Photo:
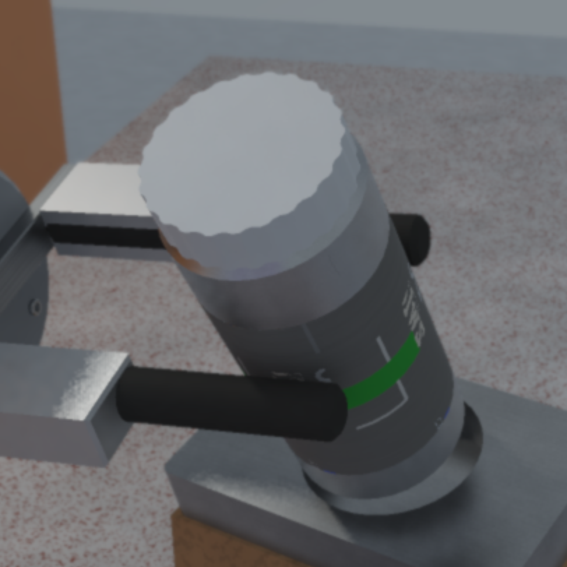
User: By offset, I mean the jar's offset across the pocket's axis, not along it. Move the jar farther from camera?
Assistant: Yes
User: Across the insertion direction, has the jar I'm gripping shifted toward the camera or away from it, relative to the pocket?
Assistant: It has shifted toward the camera.
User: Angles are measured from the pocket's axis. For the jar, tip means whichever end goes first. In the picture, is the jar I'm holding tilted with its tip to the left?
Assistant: No
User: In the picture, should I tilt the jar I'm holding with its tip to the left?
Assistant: Yes
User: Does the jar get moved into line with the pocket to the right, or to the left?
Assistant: right
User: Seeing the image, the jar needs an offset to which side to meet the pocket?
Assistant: The right
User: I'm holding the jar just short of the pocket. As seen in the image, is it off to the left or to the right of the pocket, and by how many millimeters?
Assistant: To the left, 2 mm
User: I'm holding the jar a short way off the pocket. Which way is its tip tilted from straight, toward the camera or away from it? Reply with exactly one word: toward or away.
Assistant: away
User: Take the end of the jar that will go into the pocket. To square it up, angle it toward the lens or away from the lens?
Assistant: Toward the lens
